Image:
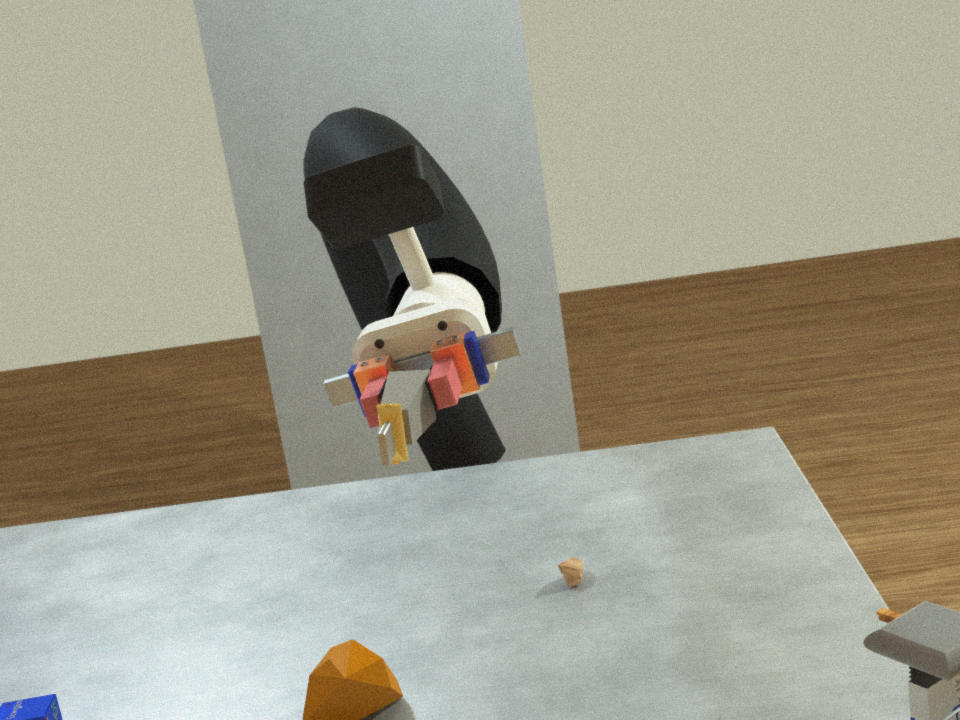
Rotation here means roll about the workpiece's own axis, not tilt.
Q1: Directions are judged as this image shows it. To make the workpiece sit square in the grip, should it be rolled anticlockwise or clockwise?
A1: anticlockwise
